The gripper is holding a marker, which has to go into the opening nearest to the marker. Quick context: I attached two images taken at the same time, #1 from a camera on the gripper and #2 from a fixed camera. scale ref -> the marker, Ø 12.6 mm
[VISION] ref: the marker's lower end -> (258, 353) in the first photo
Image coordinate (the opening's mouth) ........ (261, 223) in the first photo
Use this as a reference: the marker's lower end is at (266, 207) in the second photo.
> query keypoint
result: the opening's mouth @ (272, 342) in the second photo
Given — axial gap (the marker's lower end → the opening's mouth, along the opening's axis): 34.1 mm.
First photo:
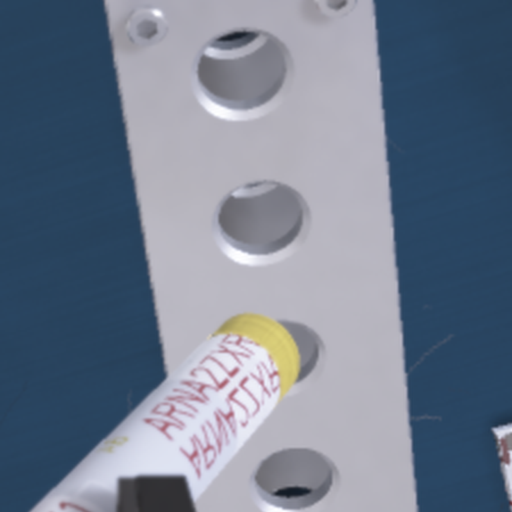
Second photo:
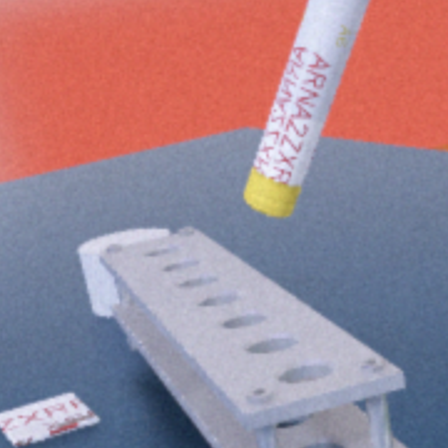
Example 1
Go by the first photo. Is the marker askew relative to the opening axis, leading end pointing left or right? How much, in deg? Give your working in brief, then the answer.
Leading end at (258, 353)
30 mm back along its center line: (174, 443)
If it were straight, that would be at (286, 500)
The difference has a component of 97.9 px left
At about 8.19 px/mm, that's 97.9 / 8.19 = 12.0 mm
Its rear end leans asin(12.0 / 30) = 24° that way, so its leading end points right
So: right, 24°

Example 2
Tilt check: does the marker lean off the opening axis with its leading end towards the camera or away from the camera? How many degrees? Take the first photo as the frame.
away, 18°

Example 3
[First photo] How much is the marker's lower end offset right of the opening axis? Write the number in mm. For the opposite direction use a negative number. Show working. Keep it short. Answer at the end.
Leading end at (258, 353), opening at (261, 223)
Gap along the axis ≈ 34.1 mm
Pushed straight in, it lands at (232, 222)
Its miss has a component of 27.9 px left
Scale that way ≈ 6.49 px/mm
Offset = 27.9 / 6.49 = 4.3 mm
So: -4.3

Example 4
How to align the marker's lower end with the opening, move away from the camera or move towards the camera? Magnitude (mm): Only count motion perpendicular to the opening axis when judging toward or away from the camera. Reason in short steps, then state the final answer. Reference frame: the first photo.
The first photo: leading end at (258, 353), opening at (261, 223)
The second photo: leading end at (266, 207), opening at (272, 342)
Let g be the gap along the axis, d the offset away from the first photo's camera, and s the offset to the right in the first photo
s ≈ -4.3 mm
In the first photo it looks 17.4 mm out along the axis: 0.54 g + 0.84 d + 0.01 s = 17.4
In the second photo it looks 32.6 mm out along the axis: 0.95 g + 0.29 d - 0.1 s = 32.6
Solving: g = 34.2 mm, d = -1.2 mm
So: away, 1.2 mm
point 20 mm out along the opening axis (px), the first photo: (277, 296)
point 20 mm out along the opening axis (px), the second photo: (258, 267)
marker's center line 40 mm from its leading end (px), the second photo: (323, 46)
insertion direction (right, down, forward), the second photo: [0.14, 0.90, 0.42]
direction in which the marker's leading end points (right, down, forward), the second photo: [-0.36, 0.80, 0.48]
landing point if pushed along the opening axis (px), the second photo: (289, 339)

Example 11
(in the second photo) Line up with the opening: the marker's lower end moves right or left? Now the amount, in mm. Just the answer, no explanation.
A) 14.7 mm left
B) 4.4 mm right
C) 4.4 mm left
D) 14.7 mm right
C
